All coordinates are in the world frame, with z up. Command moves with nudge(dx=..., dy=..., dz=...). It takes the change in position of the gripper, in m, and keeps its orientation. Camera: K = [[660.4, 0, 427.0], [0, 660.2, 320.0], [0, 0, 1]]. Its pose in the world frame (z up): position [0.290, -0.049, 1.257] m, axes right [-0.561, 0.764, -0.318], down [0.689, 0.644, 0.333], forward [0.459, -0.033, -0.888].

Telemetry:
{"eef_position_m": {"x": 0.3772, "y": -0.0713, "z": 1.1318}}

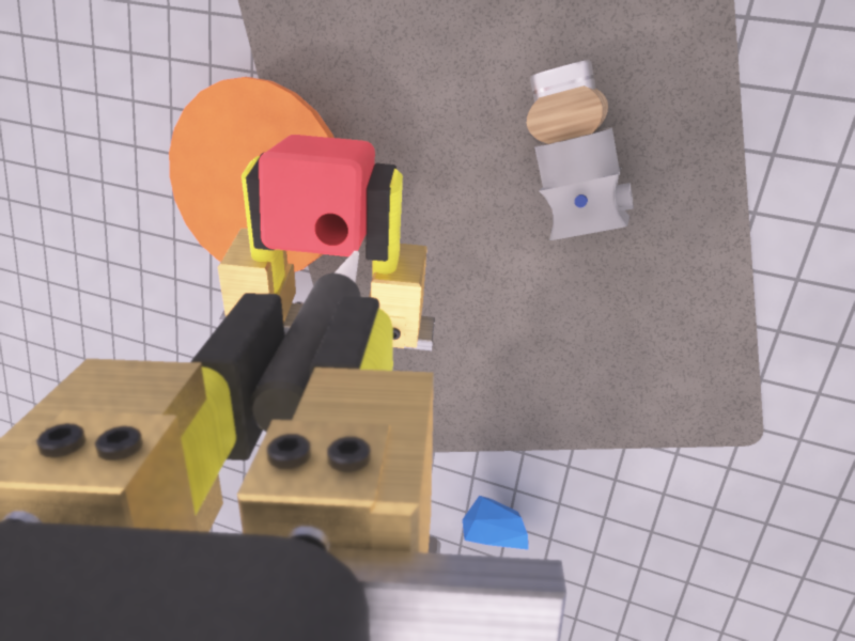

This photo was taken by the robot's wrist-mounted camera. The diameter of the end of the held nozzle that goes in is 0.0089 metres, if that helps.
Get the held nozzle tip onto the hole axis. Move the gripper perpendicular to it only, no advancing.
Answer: nudge(dx=0.0093, dy=-0.0097, dz=0.0034)
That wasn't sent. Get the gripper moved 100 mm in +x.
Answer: nudge(dx=0.1000, dy=0.0000, dz=0.0000)
